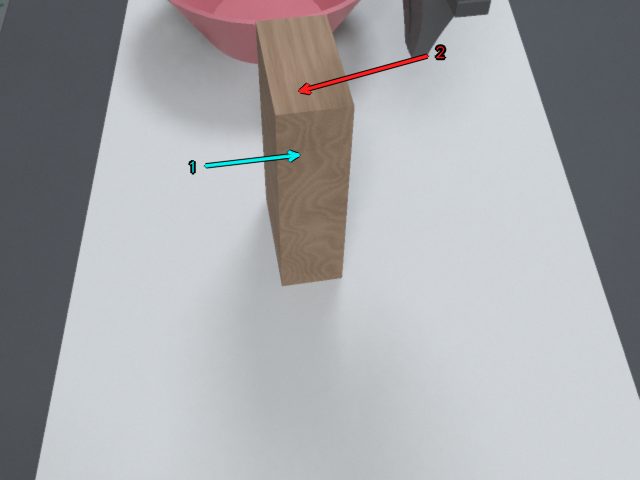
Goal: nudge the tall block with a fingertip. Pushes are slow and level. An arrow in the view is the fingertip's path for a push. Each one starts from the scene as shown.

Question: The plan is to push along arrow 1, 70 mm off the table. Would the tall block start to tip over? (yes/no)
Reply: yes

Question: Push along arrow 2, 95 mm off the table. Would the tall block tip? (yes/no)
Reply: yes
